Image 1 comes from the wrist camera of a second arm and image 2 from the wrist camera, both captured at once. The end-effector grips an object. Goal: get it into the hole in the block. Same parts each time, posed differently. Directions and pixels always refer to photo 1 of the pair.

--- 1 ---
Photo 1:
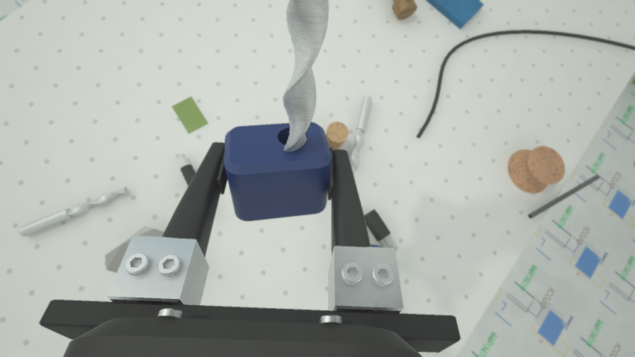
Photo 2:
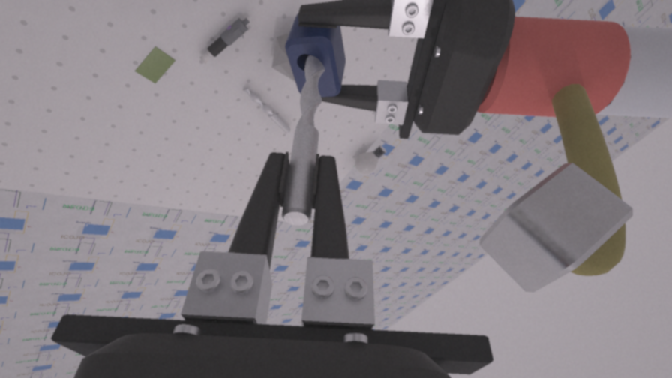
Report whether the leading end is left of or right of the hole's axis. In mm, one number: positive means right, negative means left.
1.0

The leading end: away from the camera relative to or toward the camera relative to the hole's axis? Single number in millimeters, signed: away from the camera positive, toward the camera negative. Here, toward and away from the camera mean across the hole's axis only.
-4.7

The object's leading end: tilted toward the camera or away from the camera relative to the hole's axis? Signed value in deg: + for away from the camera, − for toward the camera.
6

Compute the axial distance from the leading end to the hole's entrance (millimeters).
0.8 mm

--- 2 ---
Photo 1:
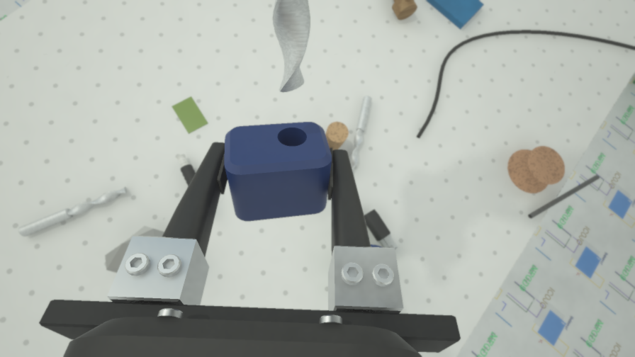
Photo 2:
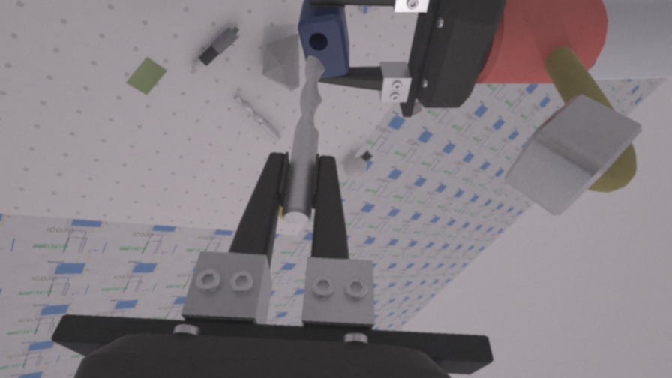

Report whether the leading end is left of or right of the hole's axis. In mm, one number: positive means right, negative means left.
0.0

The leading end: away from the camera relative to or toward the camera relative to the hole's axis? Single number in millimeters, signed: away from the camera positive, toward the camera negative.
0.0

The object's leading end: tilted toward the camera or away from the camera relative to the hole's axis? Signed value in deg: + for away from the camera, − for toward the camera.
0

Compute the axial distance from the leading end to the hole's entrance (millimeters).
19.5 mm
